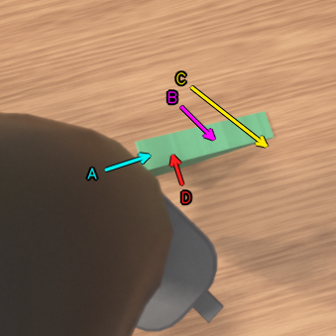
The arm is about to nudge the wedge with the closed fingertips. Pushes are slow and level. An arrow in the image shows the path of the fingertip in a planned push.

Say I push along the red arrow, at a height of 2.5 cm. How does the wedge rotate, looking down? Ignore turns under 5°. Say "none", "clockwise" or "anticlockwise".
clockwise
